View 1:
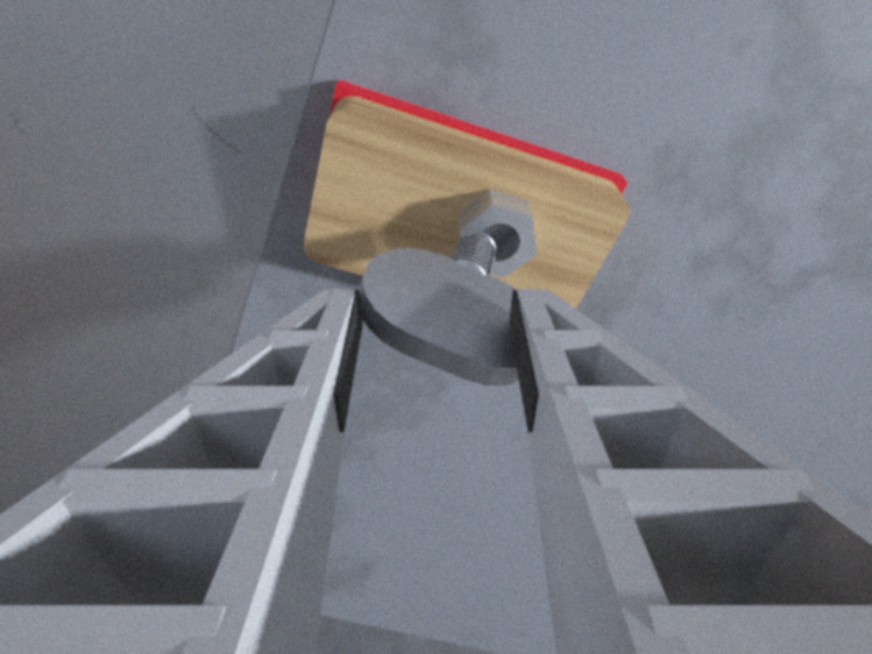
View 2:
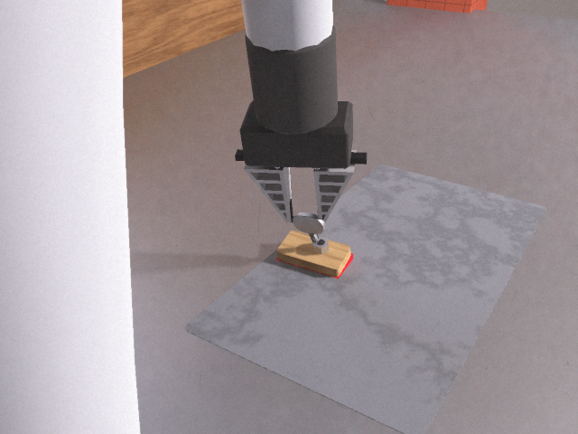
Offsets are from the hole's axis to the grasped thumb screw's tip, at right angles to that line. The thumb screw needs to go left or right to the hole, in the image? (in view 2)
Right

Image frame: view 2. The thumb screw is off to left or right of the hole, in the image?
Left

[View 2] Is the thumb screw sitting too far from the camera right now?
Yes

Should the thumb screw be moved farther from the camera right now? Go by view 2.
No

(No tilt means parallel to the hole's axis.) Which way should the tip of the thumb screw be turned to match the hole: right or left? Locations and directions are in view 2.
Left

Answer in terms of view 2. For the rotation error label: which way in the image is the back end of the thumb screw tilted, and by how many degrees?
Left, 14°

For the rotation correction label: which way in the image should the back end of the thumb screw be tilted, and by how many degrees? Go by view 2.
Right, 14°
